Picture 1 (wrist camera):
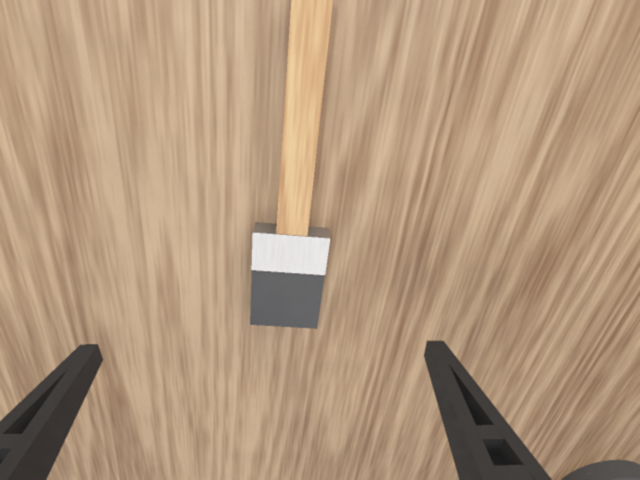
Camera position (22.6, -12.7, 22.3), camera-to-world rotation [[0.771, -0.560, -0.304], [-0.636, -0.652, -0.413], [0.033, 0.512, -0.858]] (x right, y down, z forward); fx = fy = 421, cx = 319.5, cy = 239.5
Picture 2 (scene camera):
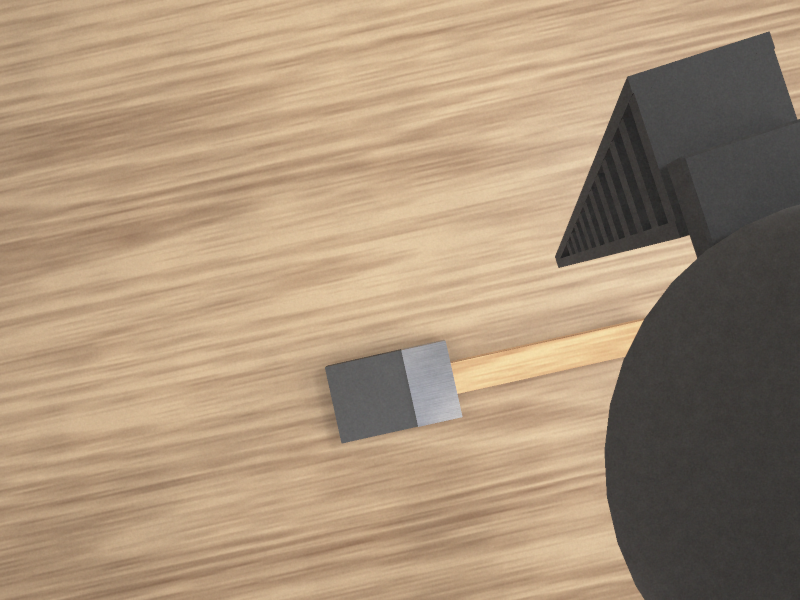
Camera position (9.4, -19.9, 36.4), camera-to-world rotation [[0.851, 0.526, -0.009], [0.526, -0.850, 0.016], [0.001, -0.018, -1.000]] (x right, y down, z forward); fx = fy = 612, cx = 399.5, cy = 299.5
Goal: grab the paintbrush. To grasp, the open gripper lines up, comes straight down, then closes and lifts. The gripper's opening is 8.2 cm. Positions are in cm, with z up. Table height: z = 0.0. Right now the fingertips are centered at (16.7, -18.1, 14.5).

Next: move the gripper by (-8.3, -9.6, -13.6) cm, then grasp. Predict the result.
The fingers miss it, and close on air.

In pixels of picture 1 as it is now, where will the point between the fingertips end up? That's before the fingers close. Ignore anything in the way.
(289, 337)
